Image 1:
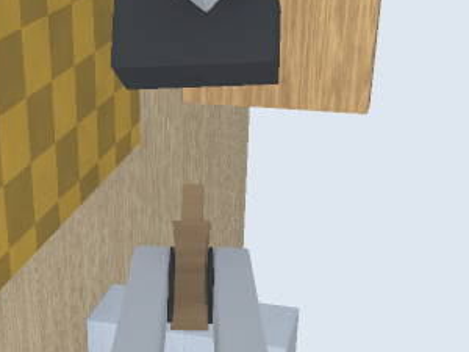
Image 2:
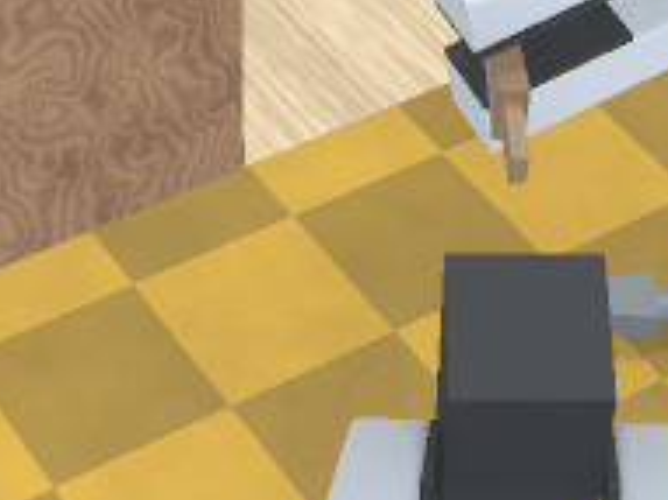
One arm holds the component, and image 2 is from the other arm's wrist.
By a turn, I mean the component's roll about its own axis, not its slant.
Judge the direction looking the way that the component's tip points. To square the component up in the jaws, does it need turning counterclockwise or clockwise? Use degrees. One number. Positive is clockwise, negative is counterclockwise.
+10.9

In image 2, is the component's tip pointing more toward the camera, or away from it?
toward
